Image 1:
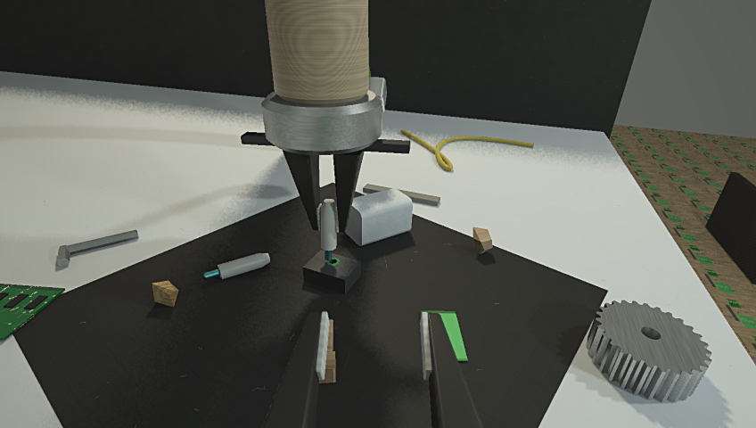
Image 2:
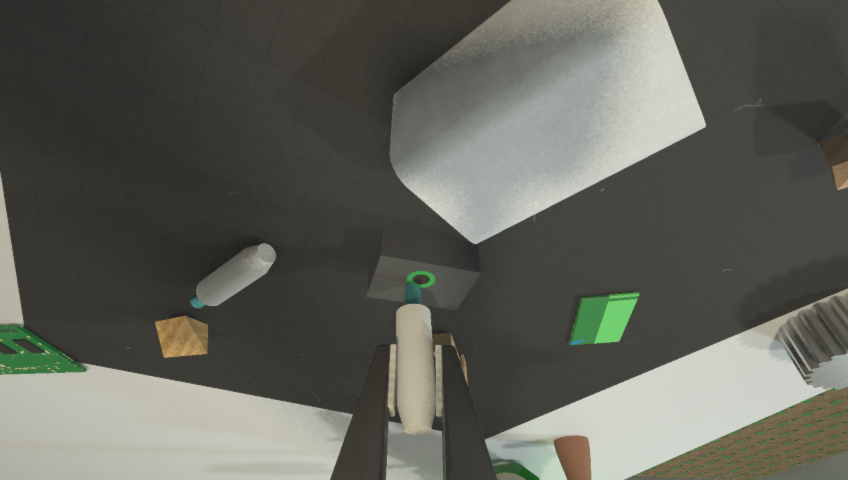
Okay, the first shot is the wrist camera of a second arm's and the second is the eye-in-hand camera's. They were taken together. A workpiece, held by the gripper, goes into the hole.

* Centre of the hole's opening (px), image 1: (332, 261)
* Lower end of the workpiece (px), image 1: (328, 259)
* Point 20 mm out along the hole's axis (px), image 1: (332, 238)
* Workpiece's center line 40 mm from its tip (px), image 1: (329, 211)
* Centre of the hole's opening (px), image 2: (421, 279)
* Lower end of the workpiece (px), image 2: (412, 286)
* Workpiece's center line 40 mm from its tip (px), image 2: (416, 400)
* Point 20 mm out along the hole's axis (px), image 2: (421, 330)
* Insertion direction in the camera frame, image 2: [-0.01, -0.75, 0.66]
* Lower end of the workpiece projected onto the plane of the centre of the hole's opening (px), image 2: (412, 281)
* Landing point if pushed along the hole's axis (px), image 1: (328, 261)
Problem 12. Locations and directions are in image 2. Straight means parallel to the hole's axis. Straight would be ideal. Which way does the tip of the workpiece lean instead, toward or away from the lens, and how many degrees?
Away from the lens, 2.3°
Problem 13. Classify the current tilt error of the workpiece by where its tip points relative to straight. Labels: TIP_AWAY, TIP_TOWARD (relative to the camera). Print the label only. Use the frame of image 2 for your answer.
TIP_AWAY
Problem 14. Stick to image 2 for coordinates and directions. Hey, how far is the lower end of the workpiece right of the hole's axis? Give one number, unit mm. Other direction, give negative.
-3
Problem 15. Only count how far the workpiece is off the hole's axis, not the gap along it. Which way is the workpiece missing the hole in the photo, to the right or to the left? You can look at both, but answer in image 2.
It's missing it to the left.
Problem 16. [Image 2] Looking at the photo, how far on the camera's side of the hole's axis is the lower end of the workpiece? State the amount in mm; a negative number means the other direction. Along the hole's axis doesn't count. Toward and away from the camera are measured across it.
-1
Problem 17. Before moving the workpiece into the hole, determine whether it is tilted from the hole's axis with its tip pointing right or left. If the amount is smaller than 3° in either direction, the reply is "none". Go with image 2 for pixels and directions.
none
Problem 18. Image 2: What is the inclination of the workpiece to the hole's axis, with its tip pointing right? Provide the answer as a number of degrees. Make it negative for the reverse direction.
-2.3
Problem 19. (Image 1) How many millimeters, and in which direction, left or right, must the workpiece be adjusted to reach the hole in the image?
3 mm, right
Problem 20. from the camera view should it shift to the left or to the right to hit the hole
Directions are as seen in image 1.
to the right
